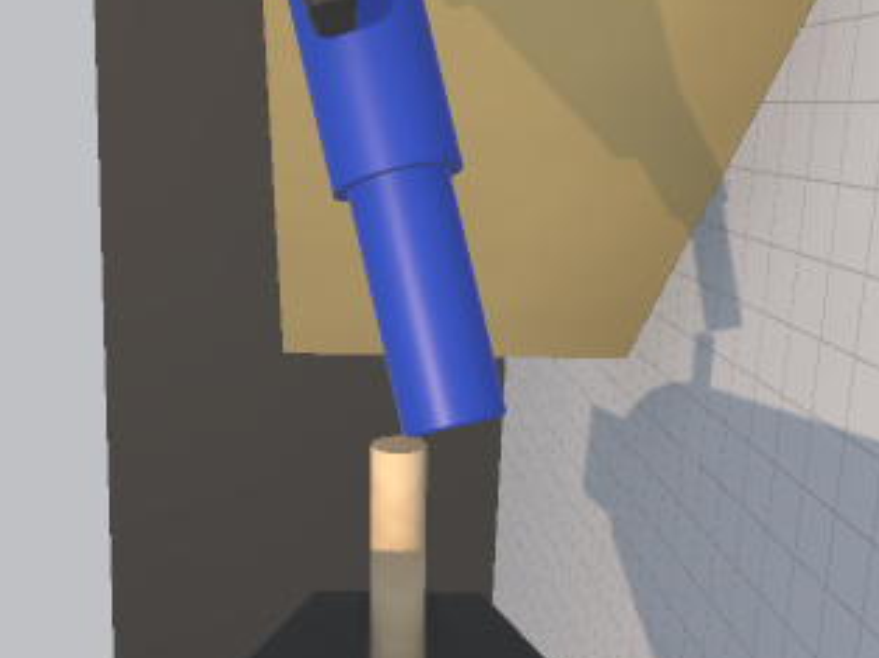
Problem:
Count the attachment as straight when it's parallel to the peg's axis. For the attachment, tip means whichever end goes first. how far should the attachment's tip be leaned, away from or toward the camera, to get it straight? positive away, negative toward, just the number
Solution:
+17.5°
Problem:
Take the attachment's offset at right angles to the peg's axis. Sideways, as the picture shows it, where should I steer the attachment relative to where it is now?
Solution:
Further left
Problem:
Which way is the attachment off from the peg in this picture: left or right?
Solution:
right
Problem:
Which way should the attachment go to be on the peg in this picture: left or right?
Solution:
left
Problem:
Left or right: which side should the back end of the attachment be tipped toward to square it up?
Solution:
Right
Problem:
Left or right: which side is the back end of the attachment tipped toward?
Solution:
Left
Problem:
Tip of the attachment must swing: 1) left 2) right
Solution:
1
